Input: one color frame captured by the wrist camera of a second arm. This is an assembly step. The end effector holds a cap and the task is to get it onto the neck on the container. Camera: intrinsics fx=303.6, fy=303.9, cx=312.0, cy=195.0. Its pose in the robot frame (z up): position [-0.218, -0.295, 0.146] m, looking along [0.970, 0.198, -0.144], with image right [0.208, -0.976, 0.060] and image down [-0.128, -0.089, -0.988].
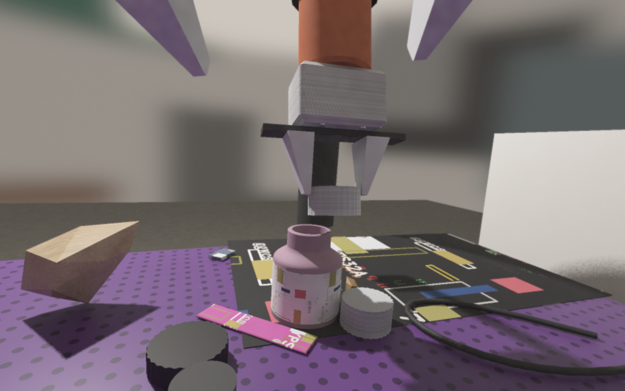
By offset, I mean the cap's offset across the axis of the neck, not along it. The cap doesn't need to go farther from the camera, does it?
Yes, it does.

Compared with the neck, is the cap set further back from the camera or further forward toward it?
Further forward

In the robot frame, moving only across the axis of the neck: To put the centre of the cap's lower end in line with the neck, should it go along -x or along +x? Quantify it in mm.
Can't tell exactly from this view: probably between 7.0 mm +x and 20.0 mm +x. A closer look or another angle would help.

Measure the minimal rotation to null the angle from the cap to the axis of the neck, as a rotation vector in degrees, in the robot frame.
[5, -10, 0]

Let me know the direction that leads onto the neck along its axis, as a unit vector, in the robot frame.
[0.00, 0.00, -1.00]

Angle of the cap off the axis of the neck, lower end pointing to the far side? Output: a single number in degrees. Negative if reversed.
-10.8

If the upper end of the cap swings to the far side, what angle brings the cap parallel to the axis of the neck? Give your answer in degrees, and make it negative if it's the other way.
-10.8

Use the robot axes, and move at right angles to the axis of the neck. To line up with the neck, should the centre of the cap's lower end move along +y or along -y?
+y

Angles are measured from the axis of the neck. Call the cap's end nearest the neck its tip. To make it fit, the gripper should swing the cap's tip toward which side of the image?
Left

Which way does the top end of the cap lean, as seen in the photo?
Left

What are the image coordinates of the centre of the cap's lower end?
(334, 215)

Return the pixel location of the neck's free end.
(309, 229)

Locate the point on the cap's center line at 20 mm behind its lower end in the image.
(334, 191)

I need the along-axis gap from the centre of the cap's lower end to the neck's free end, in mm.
17.3 mm

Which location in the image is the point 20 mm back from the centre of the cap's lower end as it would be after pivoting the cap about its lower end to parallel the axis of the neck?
(335, 191)

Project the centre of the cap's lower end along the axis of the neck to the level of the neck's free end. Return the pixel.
(332, 234)
